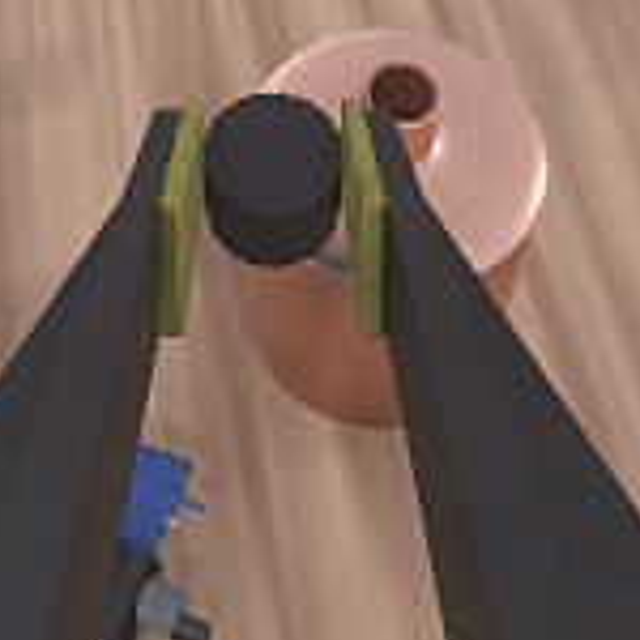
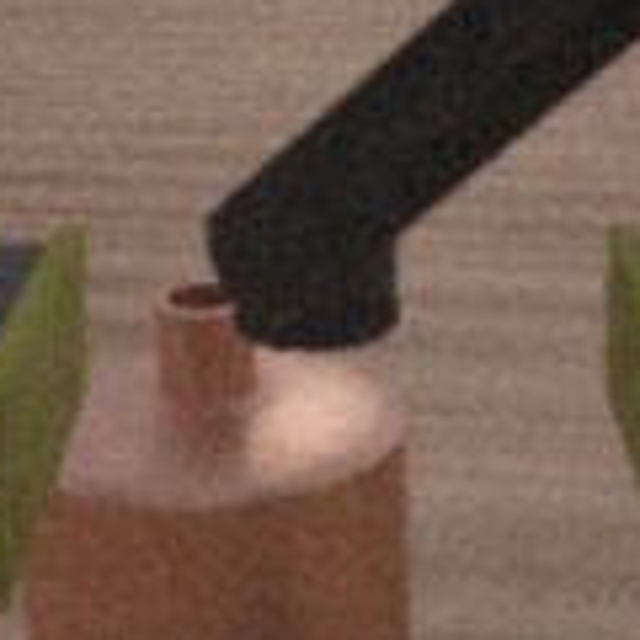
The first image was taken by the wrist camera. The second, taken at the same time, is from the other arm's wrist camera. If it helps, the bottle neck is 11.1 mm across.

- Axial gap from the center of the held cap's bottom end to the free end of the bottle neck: 5.9 mm
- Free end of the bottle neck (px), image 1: [401, 92]
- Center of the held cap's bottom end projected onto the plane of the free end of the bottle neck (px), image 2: [318, 377]
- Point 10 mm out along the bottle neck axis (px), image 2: [200, 210]
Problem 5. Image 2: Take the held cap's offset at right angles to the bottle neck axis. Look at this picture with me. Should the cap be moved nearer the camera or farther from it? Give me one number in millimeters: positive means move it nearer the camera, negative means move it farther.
-24.5 mm
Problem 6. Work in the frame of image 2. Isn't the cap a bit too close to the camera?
Yes
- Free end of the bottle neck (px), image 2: [204, 296]
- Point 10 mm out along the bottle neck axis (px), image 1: [407, 49]
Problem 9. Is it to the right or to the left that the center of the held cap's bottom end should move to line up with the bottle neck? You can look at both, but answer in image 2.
Left
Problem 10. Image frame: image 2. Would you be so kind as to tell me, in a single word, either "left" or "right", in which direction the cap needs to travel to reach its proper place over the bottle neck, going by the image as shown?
left
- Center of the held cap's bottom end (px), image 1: [273, 206]
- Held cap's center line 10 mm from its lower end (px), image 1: [273, 164]
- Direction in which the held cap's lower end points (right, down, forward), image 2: [0.03, 0.98, 0.22]
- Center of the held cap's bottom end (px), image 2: [316, 322]
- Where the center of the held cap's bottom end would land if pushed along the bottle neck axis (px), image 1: [273, 229]
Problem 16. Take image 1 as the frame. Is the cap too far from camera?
No
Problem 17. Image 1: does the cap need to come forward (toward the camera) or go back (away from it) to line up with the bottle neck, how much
back, 22.3 mm
